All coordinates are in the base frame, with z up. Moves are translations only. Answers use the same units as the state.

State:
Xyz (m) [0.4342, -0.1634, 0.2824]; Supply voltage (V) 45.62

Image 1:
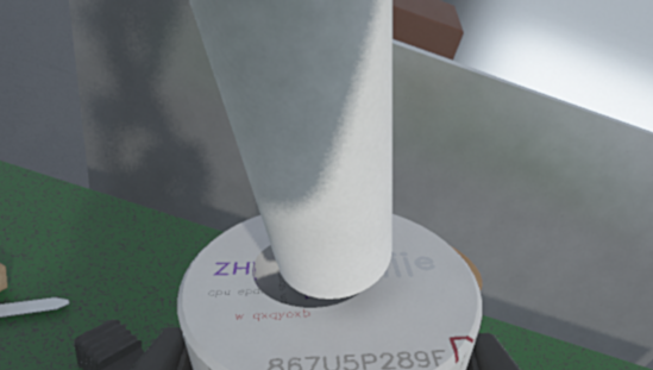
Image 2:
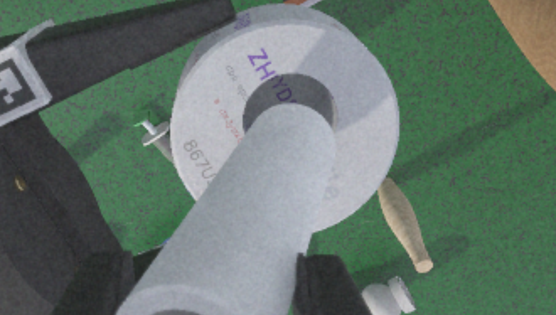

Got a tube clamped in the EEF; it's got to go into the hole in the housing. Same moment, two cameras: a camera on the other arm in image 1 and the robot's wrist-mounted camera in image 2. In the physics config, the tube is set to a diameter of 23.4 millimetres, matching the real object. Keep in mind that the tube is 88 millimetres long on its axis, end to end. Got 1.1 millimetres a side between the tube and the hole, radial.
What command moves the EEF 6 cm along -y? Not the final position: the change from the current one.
[0.0000, -0.0600, 0.0000]
